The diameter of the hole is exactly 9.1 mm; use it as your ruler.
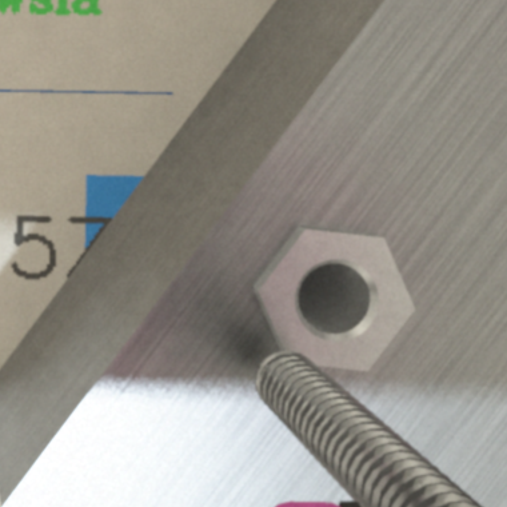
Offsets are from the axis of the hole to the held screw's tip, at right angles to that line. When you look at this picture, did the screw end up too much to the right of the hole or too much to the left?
left

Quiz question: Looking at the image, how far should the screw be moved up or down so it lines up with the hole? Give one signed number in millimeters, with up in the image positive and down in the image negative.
+8.8 mm
